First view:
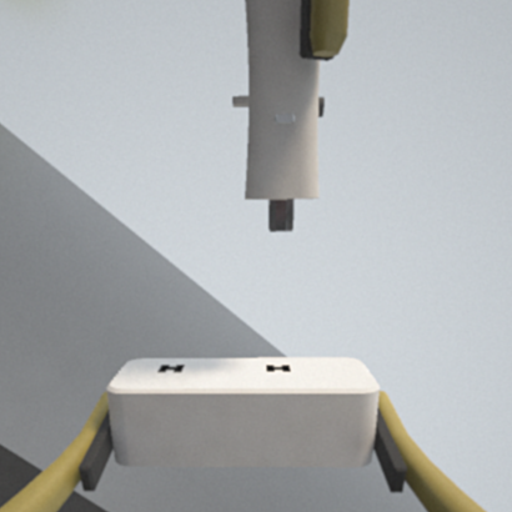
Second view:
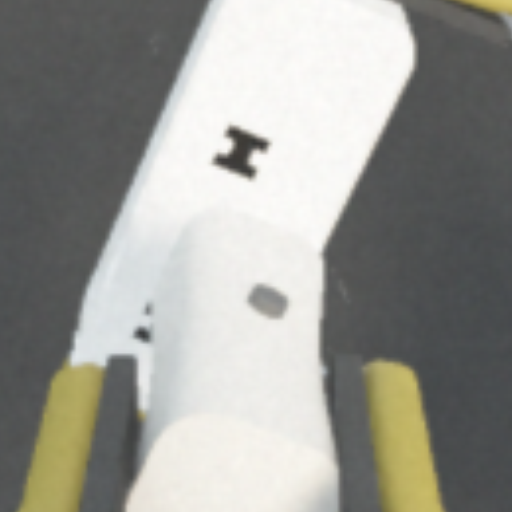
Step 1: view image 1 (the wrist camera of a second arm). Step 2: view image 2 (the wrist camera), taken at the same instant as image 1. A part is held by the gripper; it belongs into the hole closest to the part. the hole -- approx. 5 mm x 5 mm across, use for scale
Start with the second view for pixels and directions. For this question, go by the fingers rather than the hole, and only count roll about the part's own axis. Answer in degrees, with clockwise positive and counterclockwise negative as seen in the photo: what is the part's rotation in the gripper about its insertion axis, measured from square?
+24°
